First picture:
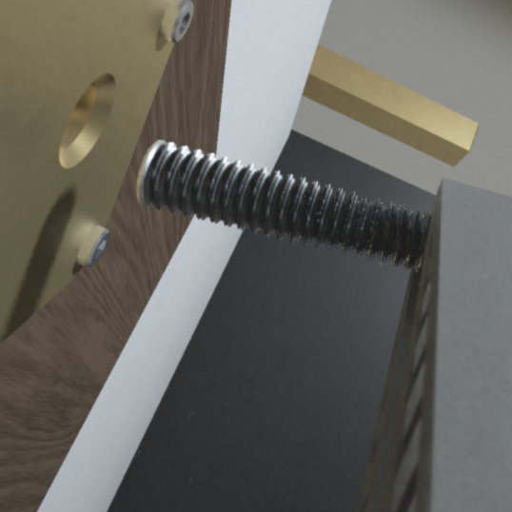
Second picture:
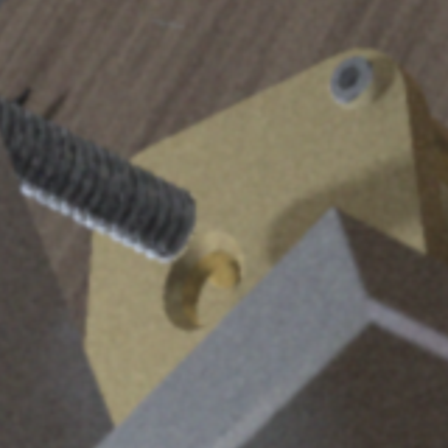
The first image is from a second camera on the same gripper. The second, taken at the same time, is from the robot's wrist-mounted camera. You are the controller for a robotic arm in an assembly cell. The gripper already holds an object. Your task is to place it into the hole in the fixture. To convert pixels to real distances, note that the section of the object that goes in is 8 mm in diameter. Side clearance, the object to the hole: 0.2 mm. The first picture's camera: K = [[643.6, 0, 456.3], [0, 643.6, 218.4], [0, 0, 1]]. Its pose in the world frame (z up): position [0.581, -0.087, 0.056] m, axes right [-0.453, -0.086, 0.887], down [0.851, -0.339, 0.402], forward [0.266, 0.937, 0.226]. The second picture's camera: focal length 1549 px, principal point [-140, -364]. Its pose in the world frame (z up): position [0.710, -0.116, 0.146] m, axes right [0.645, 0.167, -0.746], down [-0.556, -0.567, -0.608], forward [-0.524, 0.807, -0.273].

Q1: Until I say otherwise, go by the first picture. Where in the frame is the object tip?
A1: [150, 171]

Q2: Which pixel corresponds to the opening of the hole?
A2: [88, 121]

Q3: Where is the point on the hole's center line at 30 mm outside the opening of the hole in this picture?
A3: [346, 231]

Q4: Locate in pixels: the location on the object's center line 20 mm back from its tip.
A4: [324, 217]

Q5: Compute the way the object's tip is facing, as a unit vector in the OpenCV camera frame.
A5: [-0.96, -0.26, -0.15]

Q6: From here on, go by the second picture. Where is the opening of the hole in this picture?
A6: [202, 280]

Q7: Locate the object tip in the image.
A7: [176, 227]

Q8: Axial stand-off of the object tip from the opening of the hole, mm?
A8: 7 mm

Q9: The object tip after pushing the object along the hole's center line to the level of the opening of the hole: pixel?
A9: [224, 261]

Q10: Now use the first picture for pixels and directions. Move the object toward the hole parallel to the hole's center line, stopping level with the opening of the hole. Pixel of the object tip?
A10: [84, 144]

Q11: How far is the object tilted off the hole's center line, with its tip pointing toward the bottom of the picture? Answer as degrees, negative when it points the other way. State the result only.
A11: 9

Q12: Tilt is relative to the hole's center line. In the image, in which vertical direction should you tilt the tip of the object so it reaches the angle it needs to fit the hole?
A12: Up

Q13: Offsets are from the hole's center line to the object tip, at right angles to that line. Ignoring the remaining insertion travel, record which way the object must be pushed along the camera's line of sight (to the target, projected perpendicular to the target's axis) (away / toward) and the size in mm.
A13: Toward, 2 mm

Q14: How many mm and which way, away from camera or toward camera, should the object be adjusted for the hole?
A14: 2 mm toward the camera.

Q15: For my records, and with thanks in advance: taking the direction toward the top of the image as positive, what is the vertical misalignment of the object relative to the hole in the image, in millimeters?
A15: -3 mm

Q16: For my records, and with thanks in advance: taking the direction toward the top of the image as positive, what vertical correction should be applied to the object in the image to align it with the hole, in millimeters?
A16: +3 mm

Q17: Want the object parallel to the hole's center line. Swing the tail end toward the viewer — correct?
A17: No

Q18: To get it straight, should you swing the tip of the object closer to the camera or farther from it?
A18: closer
